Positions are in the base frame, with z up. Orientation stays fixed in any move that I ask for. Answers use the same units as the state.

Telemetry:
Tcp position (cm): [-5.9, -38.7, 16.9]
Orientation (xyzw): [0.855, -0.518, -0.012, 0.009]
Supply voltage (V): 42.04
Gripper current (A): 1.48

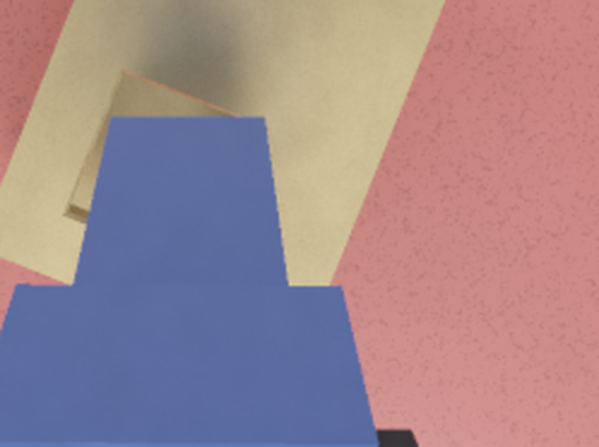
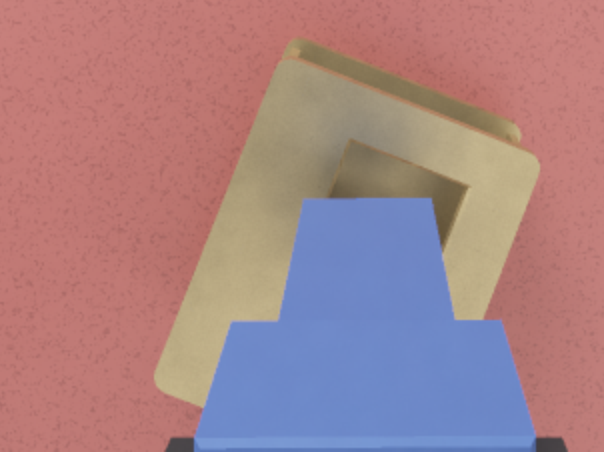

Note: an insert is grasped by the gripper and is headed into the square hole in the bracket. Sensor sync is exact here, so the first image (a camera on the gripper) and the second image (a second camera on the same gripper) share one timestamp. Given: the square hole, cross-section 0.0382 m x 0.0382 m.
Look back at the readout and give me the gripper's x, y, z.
[-5.9, -38.7, 16.9]
